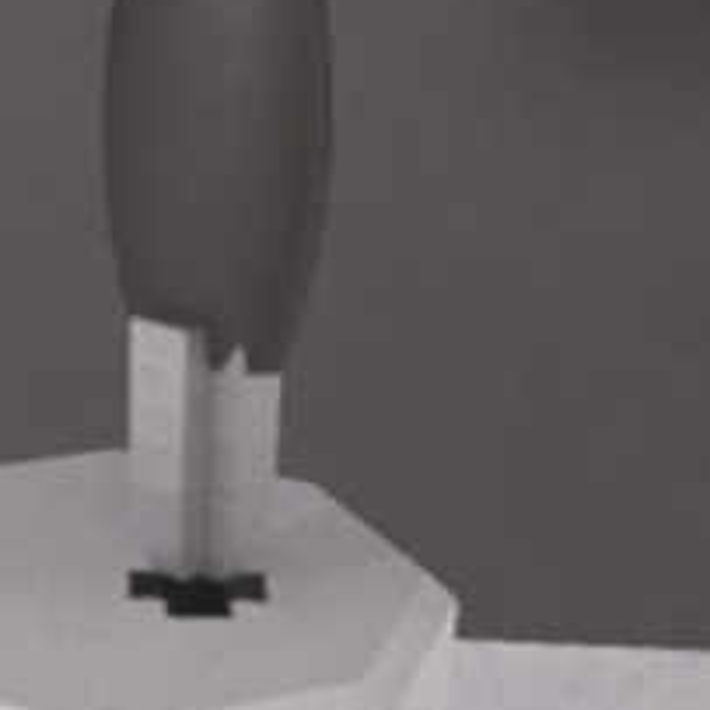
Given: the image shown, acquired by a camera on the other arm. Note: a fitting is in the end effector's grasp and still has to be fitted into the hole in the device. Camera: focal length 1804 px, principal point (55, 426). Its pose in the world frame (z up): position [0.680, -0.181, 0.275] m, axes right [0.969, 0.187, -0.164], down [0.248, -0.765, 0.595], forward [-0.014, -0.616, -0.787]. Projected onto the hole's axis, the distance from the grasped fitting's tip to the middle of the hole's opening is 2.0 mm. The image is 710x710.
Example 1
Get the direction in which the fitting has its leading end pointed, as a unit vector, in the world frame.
[0.22, -0.93, 0.28]

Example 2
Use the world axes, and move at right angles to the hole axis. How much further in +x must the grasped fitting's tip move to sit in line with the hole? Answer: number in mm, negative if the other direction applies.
0.0

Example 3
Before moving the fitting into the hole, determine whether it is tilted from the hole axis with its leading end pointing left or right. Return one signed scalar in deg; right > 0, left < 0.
0

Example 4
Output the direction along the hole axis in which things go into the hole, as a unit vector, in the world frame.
[0.22, -0.94, 0.26]

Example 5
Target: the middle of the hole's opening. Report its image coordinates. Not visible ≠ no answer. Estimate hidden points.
(197, 586)

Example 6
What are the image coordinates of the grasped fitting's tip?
(198, 561)

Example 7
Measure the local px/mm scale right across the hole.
14.6

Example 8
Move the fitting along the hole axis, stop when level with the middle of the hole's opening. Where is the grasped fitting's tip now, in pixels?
(197, 587)

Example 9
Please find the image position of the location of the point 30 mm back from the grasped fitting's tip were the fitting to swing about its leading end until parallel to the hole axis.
(213, 126)

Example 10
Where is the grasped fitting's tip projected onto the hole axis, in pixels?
(198, 560)
